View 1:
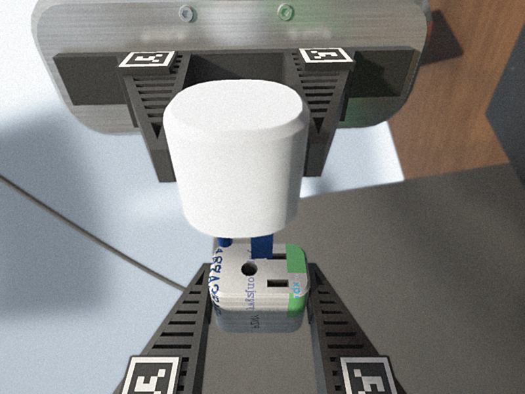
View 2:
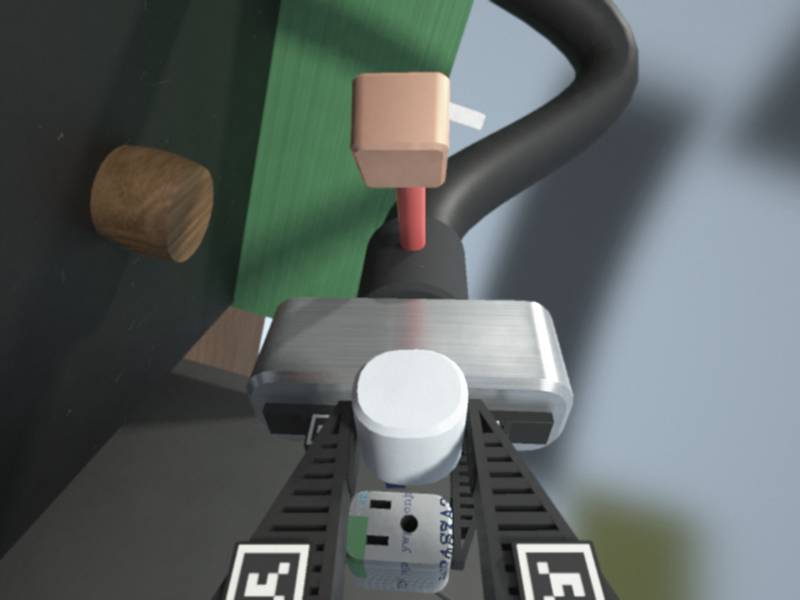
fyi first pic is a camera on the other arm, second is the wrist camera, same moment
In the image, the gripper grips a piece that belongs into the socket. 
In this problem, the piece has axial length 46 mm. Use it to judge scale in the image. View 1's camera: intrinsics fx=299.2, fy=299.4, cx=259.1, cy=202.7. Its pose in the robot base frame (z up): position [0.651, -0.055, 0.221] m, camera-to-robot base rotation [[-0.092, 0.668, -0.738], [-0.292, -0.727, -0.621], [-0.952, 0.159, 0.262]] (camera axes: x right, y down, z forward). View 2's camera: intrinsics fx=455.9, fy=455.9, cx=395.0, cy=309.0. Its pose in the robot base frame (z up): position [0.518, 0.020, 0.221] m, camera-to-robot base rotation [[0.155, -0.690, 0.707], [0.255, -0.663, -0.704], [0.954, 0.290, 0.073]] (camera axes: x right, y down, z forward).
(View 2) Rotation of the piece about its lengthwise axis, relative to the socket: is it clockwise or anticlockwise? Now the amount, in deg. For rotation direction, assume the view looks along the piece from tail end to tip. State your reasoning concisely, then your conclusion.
Across its tip, its midline runs from (386, 468) to (435, 467)
Matched to the socket, that would run from (387, 467) to (435, 469)
So it's rolled about 4° anticlockwise
Answer: Anticlockwise, 4°
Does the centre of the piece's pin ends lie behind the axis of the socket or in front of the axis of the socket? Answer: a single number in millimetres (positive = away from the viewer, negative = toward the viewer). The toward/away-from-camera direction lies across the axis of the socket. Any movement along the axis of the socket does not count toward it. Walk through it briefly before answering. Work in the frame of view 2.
View 2: tip at (411, 468), socket at (392, 522)
View 1: tip at (244, 241), socket at (264, 269)
Let g be the gap along the axis, d the offset away from view 2's camera, and s the offset to the right in view 2
s ≈ 7.6 mm
In view 2 it looks 15.7 mm out along the axis: 0.36 g + 0.93 d - 0.05 s = 15.7
In view 1 it looks 8.3 mm out along the axis: 0.58 g - 0.81 d - 0.11 s = 8.3
Solving: g = 25.9 mm, d = 7.3 mm
Answer: +7.3
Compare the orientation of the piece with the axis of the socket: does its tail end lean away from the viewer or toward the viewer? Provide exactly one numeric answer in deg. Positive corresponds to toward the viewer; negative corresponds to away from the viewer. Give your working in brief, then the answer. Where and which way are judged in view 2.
If it were straight, the piece would be seen about 27° from end-on
It's seen about 27° from end-on
Its tail end leans 27 - 27 = 0°
Answer: 0
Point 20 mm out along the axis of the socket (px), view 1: (264, 235)
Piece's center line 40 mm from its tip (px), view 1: (238, 125)
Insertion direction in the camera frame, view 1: [0.00, 0.74, 0.67]
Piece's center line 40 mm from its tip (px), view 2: (409, 398)
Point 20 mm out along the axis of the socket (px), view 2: (390, 499)
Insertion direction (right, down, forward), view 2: [0.04, 0.72, 0.69]
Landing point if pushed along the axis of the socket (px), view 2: (412, 501)
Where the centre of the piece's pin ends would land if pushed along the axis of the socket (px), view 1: (246, 287)
